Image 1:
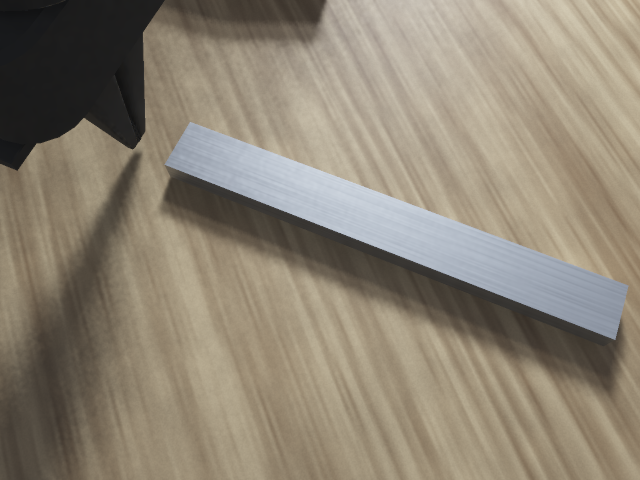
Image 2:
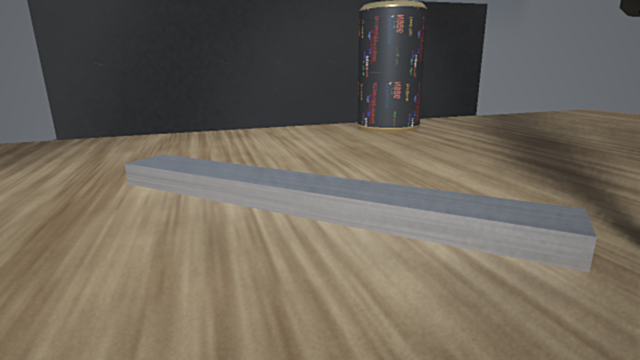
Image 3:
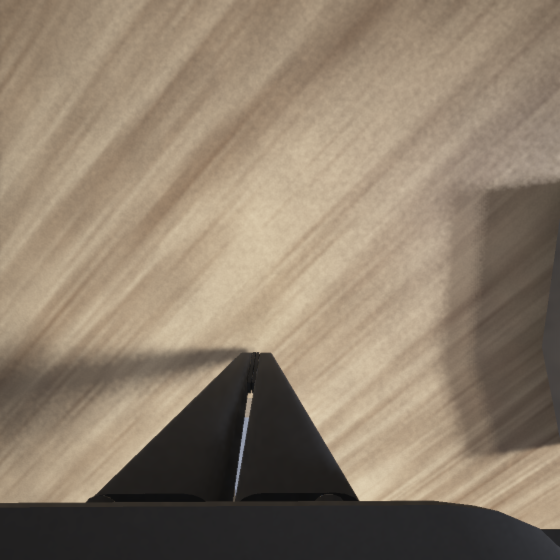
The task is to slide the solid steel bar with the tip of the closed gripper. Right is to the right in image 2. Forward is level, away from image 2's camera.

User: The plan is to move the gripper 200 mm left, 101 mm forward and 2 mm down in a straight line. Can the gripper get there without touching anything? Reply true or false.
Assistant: false
